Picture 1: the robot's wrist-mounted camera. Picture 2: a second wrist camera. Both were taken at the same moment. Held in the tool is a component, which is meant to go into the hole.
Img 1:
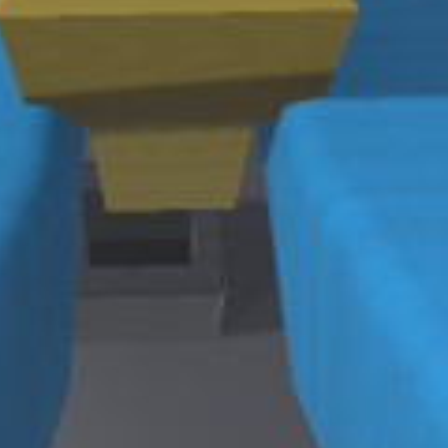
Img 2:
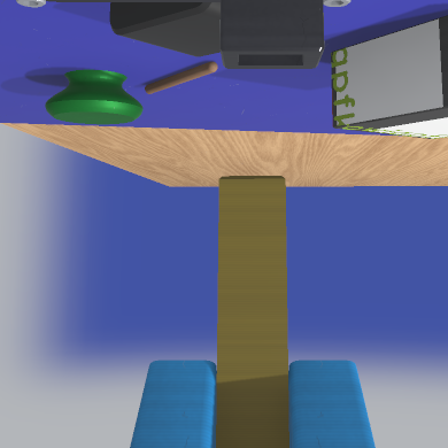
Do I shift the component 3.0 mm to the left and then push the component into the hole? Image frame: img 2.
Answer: No. That move goes the wrong way. Swing the component's rear end 4° away from the viewer, pivoting on its tip. Move the component 3.0 mm to the right. Then push it straight in.
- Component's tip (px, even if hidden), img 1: (169, 169)
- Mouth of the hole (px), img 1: (135, 226)
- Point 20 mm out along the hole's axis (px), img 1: (130, 163)
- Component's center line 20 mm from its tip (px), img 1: (169, 109)
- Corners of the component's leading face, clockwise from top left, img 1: (112, 136), (224, 134), (227, 202), (113, 205)
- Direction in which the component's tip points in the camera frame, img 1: [0.01, 0.36, 0.93]
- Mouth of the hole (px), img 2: (271, 60)
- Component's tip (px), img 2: (252, 178)
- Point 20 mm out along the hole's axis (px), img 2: (271, 189)
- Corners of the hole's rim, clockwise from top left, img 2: (237, 54), (306, 54), (303, 65), (238, 65)
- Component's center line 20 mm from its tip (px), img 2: (252, 317)
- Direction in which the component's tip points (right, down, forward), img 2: [0.00, -0.97, 0.26]
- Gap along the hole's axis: 18.4 mm
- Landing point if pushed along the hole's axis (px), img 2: (252, 60)
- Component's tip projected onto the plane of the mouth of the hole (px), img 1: (169, 226)
